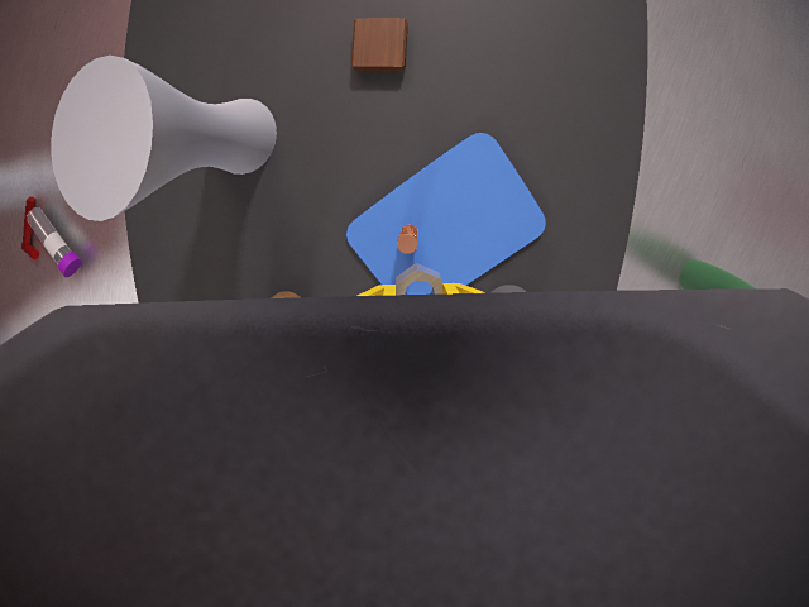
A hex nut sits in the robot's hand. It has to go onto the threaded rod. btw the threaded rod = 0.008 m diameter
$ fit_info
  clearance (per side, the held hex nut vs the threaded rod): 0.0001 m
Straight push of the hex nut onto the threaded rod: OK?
Not yet. Tilt the hex nut's rear end 4° to the left, pivoting on its leading end. Move the hex nut 5 mm to the left and 5 mm toward the top of the picture. Then push it straight on.
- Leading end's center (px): (418, 286)
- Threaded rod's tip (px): (407, 244)
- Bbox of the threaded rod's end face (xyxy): [396, 234, 417, 254]
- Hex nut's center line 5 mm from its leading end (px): (419, 292)
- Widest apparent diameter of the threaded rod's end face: 21 px
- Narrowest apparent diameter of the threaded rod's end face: 20 px
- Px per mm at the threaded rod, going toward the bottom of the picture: 2.6
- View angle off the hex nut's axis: 20°
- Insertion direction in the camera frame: [0.06, -0.38, 0.92]
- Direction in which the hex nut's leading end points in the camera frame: [-0.01, -0.38, 0.93]
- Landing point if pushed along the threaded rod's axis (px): (420, 257)
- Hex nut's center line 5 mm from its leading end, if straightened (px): (418, 292)
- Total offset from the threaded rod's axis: 7 mm
